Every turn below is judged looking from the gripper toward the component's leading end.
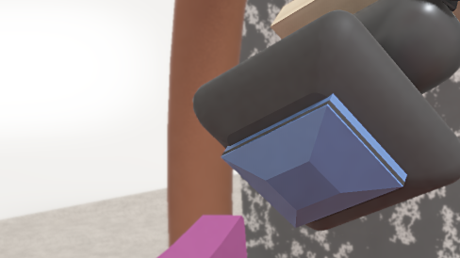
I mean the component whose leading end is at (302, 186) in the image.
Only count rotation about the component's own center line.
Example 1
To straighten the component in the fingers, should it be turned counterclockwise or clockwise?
clockwise
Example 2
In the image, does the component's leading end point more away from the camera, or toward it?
toward
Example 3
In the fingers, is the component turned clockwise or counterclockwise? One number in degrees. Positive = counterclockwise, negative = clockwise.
14
